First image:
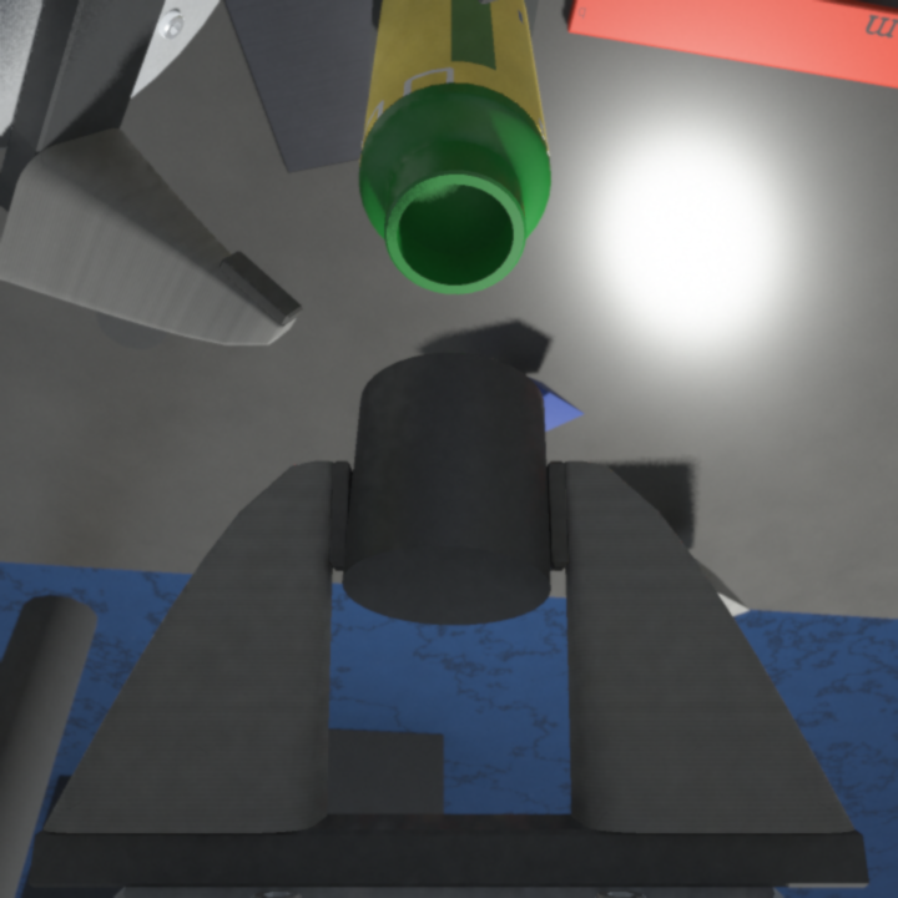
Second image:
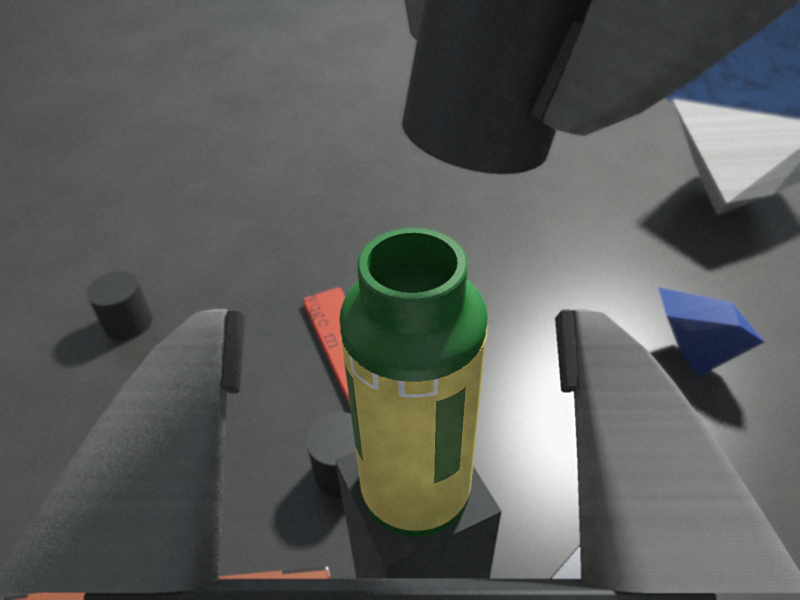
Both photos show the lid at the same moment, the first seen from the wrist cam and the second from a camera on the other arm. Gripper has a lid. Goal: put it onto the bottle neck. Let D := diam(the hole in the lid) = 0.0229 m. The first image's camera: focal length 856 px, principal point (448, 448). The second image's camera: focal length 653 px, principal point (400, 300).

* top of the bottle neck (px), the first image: (455, 237)
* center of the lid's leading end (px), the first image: (452, 407)
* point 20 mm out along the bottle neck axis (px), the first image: (456, 317)
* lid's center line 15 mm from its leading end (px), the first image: (449, 496)
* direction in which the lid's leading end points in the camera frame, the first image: [0.03, -0.86, 0.52]
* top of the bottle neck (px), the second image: (412, 261)
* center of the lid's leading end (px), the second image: (474, 136)
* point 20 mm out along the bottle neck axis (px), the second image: (411, 178)
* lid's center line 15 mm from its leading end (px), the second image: (496, 55)
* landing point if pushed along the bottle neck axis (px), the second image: (468, 238)
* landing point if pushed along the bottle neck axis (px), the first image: (451, 307)

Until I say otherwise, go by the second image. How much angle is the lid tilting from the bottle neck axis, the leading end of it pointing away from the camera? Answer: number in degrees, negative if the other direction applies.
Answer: -6

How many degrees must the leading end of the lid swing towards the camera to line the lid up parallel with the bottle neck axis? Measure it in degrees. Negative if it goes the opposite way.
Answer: -6

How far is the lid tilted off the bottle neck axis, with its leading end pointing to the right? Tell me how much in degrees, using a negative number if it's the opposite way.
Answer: -11

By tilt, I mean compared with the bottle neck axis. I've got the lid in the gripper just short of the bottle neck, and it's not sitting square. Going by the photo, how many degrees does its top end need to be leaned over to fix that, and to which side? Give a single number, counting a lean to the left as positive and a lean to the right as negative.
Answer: 11°

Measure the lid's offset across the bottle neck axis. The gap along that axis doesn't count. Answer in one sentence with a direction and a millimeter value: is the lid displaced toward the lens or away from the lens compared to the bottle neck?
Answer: It is displaced 8 mm away from the lens.

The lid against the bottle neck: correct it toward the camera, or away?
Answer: toward the camera
